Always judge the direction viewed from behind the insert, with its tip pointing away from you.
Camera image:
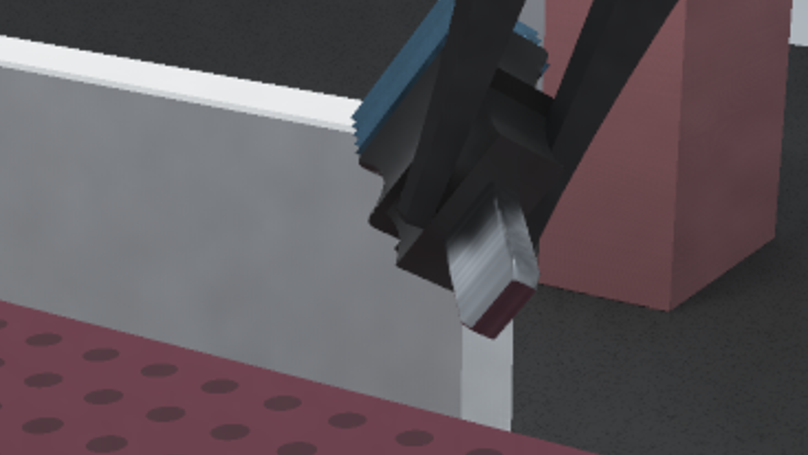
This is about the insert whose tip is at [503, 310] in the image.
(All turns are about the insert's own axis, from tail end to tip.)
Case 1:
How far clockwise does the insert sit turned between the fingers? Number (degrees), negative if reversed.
-6.8
